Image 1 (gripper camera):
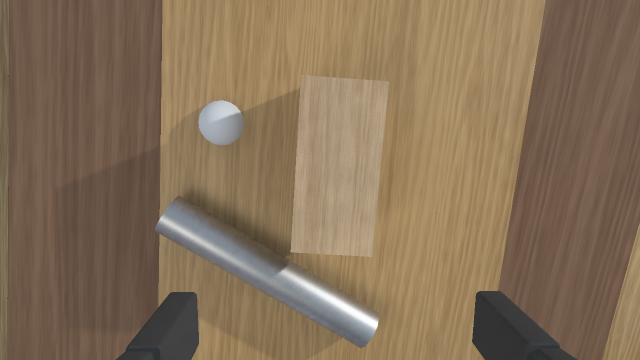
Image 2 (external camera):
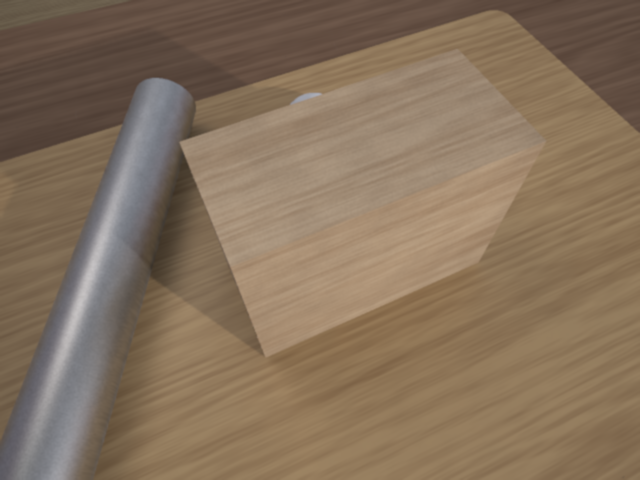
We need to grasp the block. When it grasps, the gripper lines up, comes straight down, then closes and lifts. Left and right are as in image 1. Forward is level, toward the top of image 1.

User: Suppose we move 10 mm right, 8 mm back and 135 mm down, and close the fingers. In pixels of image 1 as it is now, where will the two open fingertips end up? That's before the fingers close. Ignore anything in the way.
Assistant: (268, 228) and (404, 229)

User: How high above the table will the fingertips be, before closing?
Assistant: 87 mm

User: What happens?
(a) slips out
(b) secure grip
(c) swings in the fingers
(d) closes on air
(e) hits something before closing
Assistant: b

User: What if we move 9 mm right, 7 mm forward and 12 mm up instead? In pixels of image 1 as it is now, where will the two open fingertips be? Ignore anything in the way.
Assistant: (214, 316) and (517, 315)

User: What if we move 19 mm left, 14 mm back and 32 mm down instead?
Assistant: (178, 311) and (398, 310)

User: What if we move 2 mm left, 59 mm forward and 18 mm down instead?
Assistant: (198, 144) and (457, 146)
